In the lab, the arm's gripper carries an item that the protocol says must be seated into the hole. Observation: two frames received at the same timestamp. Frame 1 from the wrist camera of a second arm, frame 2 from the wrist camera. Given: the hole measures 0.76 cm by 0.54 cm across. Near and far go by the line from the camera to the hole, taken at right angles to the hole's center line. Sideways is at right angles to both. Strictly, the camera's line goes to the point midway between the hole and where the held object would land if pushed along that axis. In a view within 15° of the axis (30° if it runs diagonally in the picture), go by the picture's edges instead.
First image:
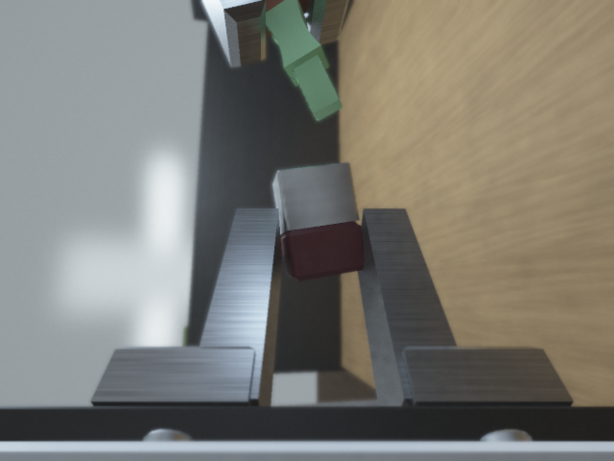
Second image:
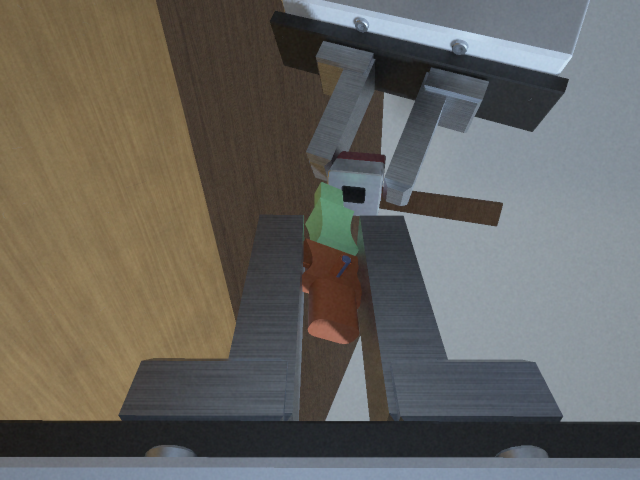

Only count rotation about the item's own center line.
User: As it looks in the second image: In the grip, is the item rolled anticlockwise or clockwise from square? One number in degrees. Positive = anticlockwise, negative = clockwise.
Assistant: -25
